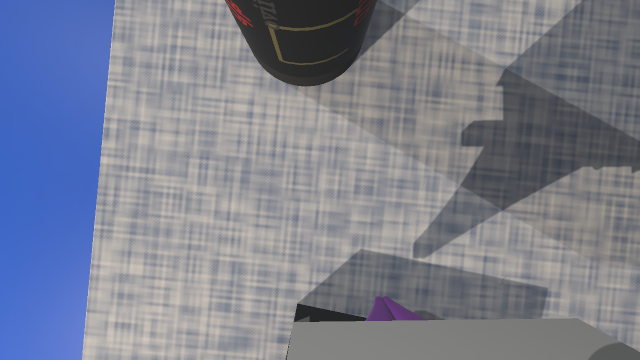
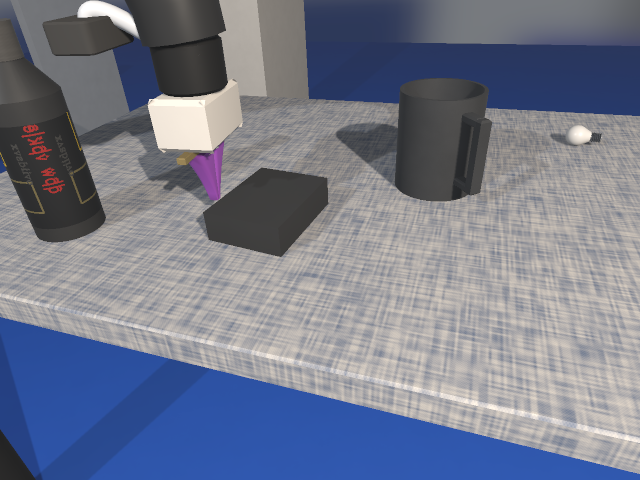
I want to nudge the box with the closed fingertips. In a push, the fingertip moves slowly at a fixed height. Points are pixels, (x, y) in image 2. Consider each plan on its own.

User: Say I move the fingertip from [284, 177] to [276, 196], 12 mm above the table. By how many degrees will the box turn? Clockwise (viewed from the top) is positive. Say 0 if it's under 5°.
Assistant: 0

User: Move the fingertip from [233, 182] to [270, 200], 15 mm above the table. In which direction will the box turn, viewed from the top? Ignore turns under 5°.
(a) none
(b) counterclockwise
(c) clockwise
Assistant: c

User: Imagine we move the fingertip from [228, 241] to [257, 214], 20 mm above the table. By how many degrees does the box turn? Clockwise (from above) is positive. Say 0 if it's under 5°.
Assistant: 0

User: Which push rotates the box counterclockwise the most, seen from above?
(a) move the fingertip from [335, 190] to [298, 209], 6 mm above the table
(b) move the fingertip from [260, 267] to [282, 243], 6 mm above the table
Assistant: (b)
